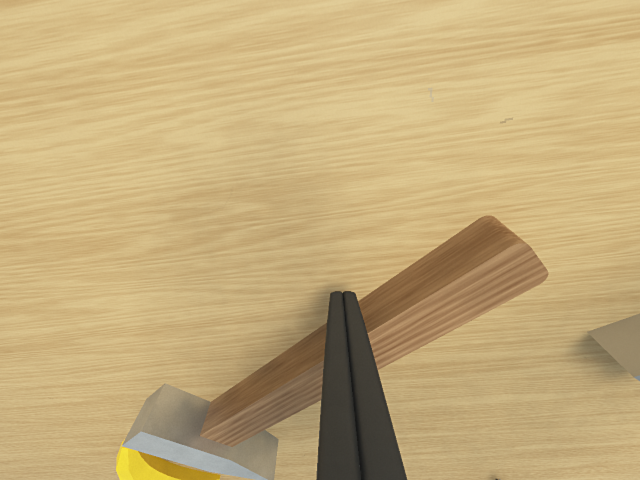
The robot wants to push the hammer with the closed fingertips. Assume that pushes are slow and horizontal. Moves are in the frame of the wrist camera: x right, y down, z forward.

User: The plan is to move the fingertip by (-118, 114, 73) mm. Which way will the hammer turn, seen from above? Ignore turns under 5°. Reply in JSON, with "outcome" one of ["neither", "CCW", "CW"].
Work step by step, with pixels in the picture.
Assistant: The push goes from (342, 298) to (180, 426).
In the picture, it goes mostly left.
The center of mass is at (215, 427). Projected to the push's height, it's at (217, 420).
The push's line passes above the center of mass.
Pushing left, above the center of mass, turns it counterclockwise.
Answer: {"outcome": "CCW"}
